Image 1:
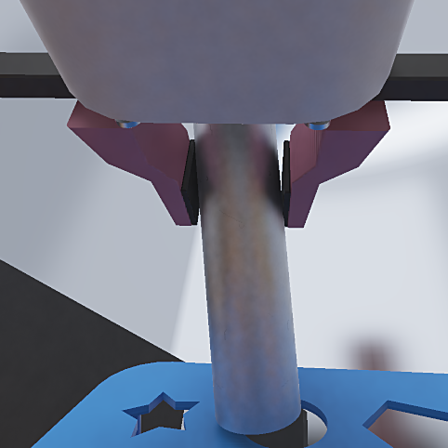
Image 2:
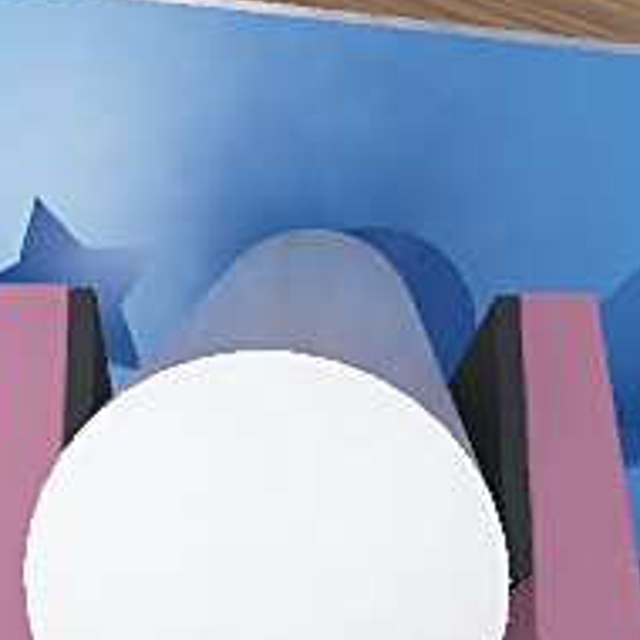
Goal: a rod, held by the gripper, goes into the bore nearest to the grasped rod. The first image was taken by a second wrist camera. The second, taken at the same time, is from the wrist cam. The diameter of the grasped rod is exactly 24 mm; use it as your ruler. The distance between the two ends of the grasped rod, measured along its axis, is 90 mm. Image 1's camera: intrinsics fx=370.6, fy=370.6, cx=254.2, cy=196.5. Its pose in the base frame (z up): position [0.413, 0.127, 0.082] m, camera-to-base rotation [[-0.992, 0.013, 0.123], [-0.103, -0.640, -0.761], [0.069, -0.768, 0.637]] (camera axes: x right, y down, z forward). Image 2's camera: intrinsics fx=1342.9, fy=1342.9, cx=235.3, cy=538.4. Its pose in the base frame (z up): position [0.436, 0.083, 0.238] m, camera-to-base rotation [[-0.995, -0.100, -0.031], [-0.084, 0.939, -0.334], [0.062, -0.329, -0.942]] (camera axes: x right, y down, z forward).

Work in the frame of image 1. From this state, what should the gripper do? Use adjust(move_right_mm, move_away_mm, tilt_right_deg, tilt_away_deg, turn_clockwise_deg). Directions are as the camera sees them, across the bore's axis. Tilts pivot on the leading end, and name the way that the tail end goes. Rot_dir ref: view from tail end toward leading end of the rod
adjust(7.0, -0.1, 4, -4, 0)
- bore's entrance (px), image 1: [283, 420]
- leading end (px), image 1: [258, 409]
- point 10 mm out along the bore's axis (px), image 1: [282, 384]
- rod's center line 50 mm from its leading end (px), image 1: [243, 230]
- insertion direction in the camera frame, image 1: [0.01, 1.00, 0.00]
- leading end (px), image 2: [310, 336]
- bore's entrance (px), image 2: [370, 334]
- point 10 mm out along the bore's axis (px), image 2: [378, 352]
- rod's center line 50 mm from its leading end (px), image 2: [294, 427]
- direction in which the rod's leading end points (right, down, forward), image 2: [0.08, -0.29, 0.96]
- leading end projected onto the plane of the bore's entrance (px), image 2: [309, 331]
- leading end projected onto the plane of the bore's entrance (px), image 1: [258, 419]
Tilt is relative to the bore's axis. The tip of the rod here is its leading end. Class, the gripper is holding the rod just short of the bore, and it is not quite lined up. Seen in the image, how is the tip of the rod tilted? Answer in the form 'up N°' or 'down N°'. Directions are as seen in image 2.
down 4°
